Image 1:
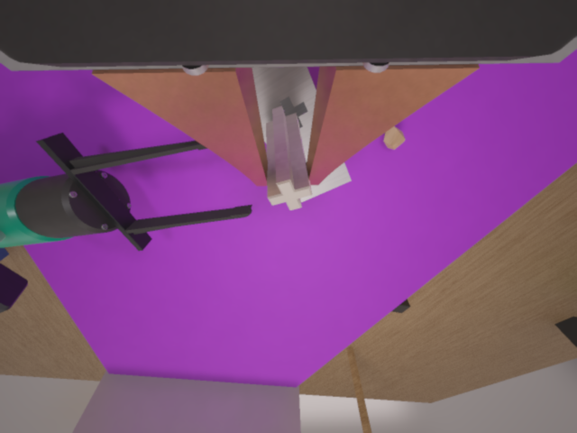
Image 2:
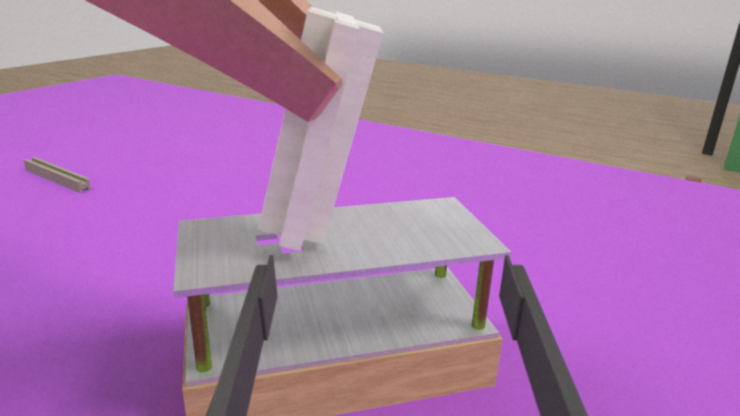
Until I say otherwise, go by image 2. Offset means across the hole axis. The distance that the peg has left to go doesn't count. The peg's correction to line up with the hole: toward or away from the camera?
Away
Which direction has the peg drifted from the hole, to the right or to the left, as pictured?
It has drifted to the right.
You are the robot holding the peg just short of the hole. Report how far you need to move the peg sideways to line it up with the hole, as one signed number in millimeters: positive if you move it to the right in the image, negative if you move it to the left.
-0.8 mm
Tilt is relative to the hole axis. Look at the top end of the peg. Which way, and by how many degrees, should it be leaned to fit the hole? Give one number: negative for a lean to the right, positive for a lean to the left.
+14.2°
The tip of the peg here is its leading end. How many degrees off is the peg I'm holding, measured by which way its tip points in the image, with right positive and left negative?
-14.2°
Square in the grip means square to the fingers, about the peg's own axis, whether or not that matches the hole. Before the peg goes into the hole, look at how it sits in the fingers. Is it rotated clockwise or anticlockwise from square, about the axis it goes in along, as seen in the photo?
It's rotated anticlockwise from square.
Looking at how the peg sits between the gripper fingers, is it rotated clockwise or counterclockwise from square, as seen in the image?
Counterclockwise
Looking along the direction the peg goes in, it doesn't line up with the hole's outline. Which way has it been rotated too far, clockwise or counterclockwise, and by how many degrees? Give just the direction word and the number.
clockwise 10.3
